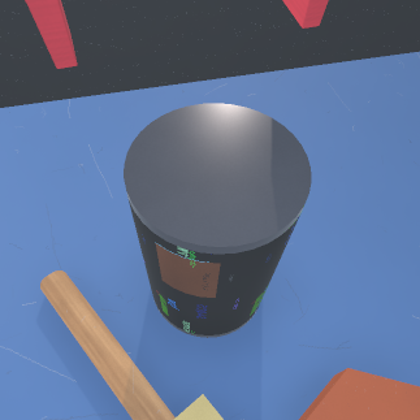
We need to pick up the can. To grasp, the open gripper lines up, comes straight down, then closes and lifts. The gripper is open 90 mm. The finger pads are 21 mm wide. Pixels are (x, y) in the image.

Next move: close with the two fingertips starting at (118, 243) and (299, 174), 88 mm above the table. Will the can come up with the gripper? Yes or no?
Yes
